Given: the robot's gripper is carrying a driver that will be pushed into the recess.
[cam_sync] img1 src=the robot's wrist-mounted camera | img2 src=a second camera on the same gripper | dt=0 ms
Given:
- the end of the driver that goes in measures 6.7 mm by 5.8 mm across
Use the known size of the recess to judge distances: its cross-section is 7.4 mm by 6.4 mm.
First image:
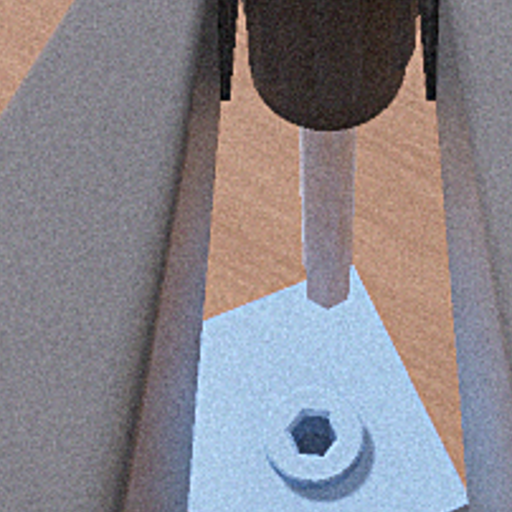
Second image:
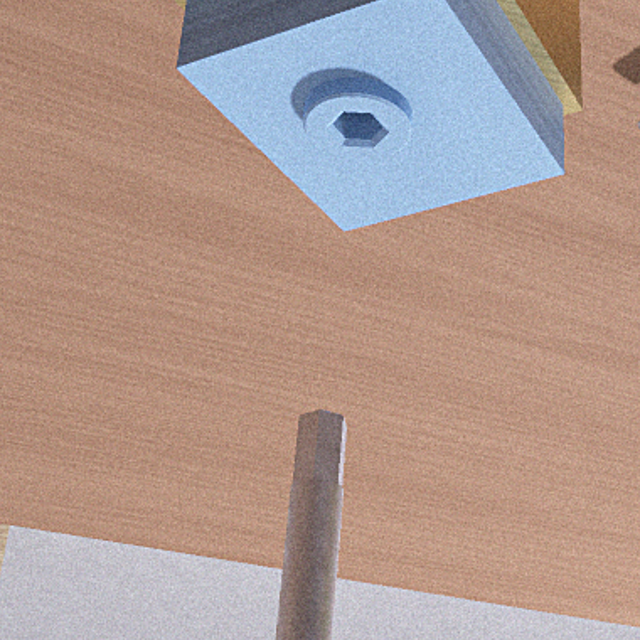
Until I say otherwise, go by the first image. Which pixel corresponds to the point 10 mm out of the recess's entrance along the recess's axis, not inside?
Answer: [313, 408]
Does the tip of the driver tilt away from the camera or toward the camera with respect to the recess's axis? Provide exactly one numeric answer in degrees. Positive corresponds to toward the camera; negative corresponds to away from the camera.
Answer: -3.2
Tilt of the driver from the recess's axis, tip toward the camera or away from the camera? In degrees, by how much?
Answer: 3.2° away
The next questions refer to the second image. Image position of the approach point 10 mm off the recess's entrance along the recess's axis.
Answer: [353, 187]
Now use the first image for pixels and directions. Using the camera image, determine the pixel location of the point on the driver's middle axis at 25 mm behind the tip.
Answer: [327, 209]
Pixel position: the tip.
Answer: [327, 288]
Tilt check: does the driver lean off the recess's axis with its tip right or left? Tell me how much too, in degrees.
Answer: 0.1° left
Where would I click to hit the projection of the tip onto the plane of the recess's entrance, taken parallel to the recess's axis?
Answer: [328, 416]
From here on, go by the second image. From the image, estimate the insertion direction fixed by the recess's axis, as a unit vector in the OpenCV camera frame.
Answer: [0.00, -0.90, 0.44]
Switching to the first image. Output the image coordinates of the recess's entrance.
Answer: [313, 433]
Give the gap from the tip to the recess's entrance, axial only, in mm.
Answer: 44.7
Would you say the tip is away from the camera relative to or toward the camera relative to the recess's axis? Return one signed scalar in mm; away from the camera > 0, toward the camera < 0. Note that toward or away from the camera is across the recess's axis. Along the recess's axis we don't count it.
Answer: 2.8
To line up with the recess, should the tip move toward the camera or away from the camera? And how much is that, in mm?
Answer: 2.8 mm toward
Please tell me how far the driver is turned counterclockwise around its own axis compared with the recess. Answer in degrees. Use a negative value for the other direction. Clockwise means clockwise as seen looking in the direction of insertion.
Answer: -23.7
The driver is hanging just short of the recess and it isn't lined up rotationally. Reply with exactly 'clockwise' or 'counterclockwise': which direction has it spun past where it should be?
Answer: clockwise
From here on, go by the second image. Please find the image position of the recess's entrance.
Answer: [357, 129]
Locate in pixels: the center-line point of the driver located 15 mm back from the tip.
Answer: [313, 525]
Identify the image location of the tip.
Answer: [323, 419]
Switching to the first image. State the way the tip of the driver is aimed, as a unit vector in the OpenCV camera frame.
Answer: [0.00, 0.55, 0.83]
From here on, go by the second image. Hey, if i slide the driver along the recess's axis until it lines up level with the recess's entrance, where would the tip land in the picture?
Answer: [344, 141]
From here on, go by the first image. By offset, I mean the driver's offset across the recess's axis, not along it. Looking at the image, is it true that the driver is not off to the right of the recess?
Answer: No
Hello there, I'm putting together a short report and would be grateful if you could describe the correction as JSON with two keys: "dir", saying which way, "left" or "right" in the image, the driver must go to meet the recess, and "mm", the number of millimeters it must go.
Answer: {"dir": "left", "mm": 2.4}
